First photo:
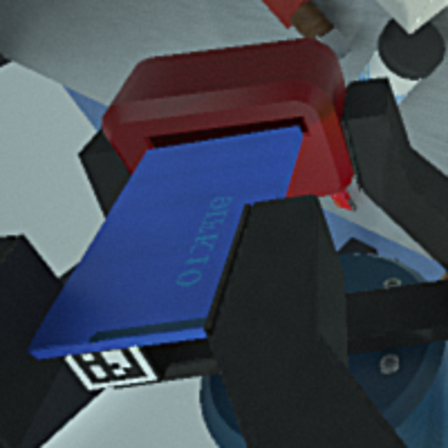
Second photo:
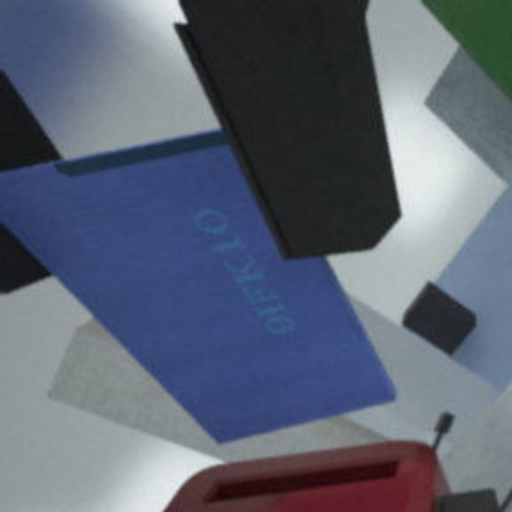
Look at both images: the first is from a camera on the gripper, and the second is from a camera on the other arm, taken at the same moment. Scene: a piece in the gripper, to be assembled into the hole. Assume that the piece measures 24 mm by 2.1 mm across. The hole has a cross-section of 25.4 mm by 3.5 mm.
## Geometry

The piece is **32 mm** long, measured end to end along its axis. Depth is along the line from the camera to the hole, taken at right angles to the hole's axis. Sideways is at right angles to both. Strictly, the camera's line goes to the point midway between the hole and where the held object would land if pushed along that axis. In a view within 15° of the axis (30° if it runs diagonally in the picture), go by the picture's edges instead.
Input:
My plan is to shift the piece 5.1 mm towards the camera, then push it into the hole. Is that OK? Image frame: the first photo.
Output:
No. That move goes the wrong way. Swing the piece's tail end 3 degrees right and 2 degrees towards the camera, pivoting on its leading end. Turn it 5 degrees clockwise, as seen from its tail end. Move the piece 5.1 mm away from the camera. Then push it straight in.

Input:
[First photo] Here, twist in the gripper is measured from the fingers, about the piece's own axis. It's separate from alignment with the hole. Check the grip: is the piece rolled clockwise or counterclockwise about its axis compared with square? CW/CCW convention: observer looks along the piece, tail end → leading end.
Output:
counterclockwise
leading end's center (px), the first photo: (225, 142)
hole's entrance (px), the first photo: (228, 136)
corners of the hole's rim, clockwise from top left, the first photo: (146, 139), (301, 118), (306, 134), (156, 154)
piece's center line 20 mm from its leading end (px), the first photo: (176, 250)
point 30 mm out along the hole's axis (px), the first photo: (172, 293)
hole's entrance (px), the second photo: (304, 478)
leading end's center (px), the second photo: (310, 418)
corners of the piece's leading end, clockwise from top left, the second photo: (225, 435), (397, 392), (396, 401), (219, 445)
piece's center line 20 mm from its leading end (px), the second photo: (208, 279)
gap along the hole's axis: 6.9 mm
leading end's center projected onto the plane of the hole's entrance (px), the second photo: (332, 453)
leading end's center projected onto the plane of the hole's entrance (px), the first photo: (235, 114)
